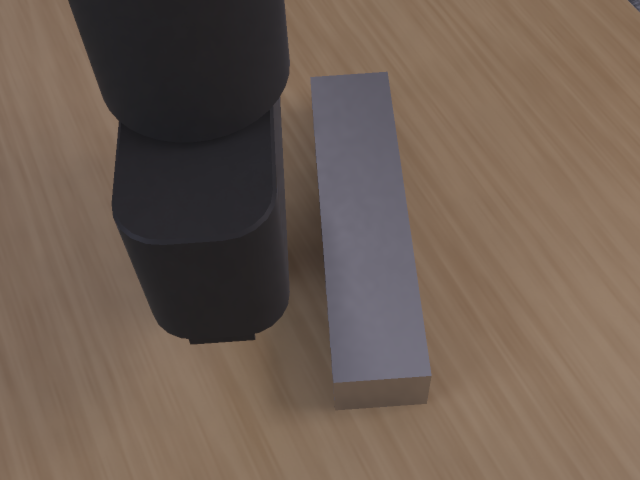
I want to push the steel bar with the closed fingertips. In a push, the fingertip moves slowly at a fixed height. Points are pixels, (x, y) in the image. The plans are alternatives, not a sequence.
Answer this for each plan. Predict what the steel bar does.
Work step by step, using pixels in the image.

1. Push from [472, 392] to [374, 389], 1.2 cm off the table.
Center of mass: [363, 226]
Looking along the push, its line passes 7.7 cm left of the center of mass.
Pushing on the left turns it clockwise.
Answer: It slides, and turns clockwise by about 20° (seen from above).

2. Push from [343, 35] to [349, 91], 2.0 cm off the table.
Center of mass: [363, 226]
The line of the push goes through the center of mass.
That leaves almost no lever to turn it.
Answer: It slides along with almost no turn.

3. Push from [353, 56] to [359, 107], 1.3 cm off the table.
Center of mass: [363, 226]
Looking along the push, its line passes 0.4 cm left of the center of mass.
That leaves almost no lever to turn it.
Answer: It slides along with almost no turn.

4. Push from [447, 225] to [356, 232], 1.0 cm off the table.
Center of mass: [363, 226]
The line of the push goes through the center of mass.
That leaves almost no lever to turn it.
Answer: It slides along with almost no turn.

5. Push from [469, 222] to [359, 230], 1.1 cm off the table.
Center of mass: [363, 226]
The line of the push goes through the center of mass.
That leaves almost no lever to turn it.
Answer: It slides along with almost no turn.

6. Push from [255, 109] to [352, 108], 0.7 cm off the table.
Center of mass: [363, 226]
Looking along the push, its line passes 7.6 cm left of the center of mass.
Pushing on the left turns it clockwise.
Answer: It slides, and turns clockwise by about 20° (seen from above).

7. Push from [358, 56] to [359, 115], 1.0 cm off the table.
Center of mass: [363, 226]
The line of the push goes through the center of mass.
That leaves almost no lever to turn it.
Answer: It slides along with almost no turn.
